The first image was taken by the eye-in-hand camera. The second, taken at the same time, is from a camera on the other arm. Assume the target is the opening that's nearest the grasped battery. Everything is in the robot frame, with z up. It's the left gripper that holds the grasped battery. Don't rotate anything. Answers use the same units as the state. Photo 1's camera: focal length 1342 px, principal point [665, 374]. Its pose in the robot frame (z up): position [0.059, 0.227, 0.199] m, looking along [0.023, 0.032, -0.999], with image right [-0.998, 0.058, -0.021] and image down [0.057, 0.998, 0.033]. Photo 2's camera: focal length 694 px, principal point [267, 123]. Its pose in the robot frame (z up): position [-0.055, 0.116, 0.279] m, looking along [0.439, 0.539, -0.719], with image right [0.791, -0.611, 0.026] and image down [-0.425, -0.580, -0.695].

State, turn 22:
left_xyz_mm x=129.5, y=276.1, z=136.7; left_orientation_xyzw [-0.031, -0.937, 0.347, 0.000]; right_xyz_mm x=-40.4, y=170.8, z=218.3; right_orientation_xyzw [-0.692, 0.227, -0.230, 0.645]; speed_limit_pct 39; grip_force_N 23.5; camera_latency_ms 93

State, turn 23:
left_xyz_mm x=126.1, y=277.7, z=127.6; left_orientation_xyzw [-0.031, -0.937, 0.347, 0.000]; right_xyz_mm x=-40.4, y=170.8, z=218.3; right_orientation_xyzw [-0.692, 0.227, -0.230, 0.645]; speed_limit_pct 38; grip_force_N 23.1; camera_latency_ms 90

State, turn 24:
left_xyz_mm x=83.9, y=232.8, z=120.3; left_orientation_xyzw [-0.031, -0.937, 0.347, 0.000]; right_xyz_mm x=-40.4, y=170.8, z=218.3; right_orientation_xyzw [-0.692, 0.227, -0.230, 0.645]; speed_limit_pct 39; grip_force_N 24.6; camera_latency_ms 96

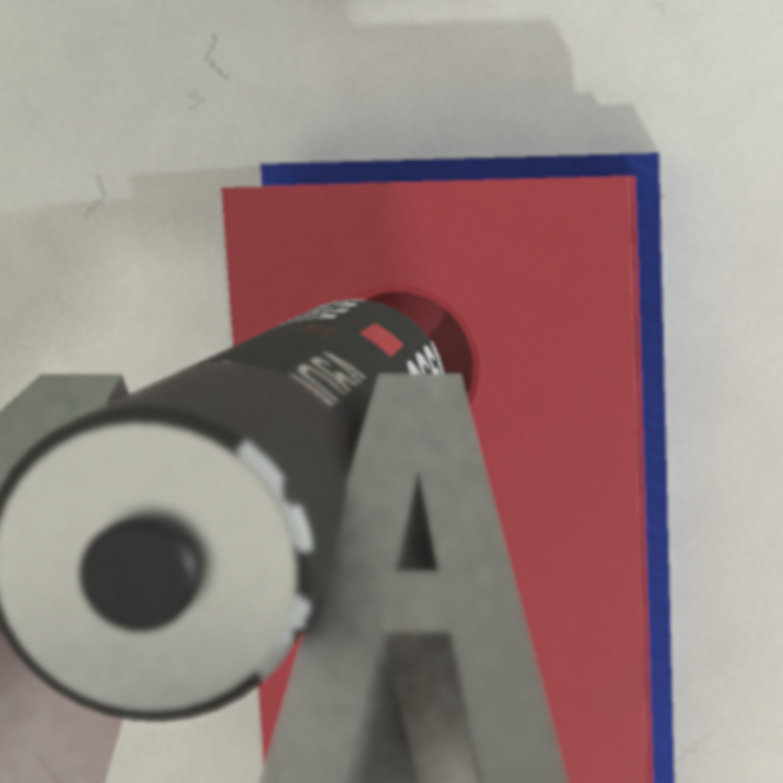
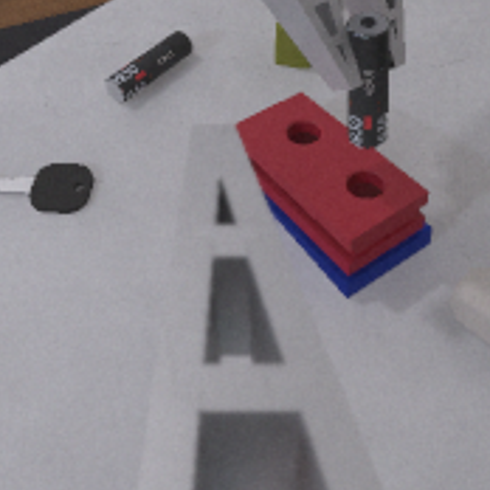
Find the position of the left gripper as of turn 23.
x=126.1, y=277.7, z=127.6

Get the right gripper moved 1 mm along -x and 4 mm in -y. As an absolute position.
x=-41.4, y=166.8, z=218.3

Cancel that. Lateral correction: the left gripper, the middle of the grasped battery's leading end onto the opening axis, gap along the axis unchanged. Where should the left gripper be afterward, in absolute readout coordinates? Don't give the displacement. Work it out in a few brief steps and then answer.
Now at x=83.9, y=232.8, z=120.3
Move by x=3.3, y=2.2, z=-0.3
x: 83.9 + 3.3 = 87.2
y: 232.8 + 2.2 = 235.0
z: 120.3 - 0.3 = 120.0
Answer: x=87.2, y=235.0, z=120.0
